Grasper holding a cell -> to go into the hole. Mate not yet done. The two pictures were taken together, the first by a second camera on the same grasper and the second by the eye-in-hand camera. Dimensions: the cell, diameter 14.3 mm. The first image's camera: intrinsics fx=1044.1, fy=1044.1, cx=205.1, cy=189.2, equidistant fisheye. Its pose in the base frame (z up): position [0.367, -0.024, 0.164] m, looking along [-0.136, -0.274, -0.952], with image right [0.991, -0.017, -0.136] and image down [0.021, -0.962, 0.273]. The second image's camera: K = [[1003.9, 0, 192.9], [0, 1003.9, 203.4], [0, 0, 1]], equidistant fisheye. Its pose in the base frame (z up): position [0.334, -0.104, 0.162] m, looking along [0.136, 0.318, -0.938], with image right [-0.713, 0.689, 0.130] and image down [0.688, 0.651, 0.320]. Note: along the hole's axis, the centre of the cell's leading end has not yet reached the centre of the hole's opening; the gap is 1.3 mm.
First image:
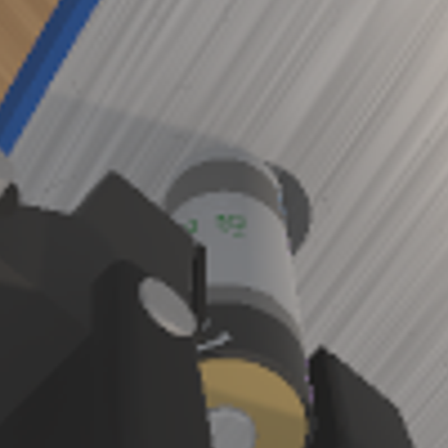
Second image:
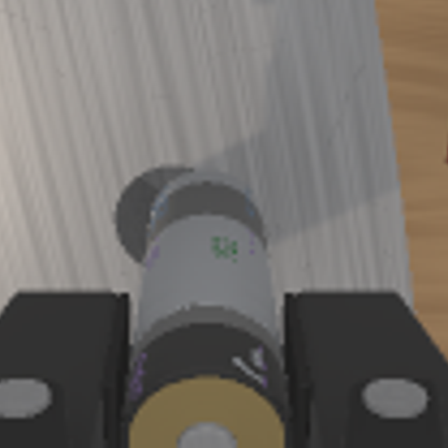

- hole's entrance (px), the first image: [250, 217]
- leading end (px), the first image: [222, 201]
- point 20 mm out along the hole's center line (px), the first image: [255, 287]
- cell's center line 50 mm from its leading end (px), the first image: [224, 430]
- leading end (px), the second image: [206, 222]
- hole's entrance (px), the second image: [172, 221]
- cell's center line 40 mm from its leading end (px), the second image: [206, 383]
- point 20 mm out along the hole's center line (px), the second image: [167, 287]
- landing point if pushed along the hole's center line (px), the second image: [206, 218]
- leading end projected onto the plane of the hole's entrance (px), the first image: [222, 197]

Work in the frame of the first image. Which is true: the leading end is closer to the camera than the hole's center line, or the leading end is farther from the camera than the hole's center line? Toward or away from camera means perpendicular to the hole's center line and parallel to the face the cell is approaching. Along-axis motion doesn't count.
closer

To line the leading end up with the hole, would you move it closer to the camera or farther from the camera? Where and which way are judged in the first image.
farther
